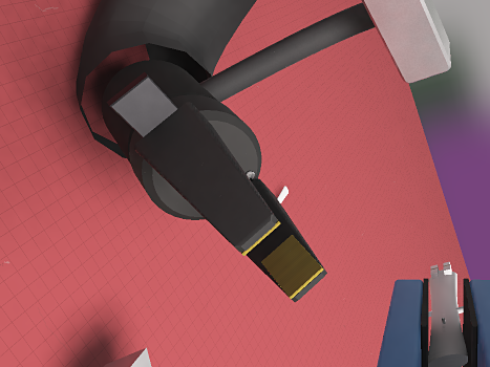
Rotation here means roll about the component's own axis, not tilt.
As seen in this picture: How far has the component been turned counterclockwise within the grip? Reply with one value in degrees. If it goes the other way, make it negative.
15

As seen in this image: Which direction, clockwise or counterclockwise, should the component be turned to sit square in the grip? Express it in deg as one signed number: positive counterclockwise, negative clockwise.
-15

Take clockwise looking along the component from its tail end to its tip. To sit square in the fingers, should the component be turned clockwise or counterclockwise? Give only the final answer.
Clockwise
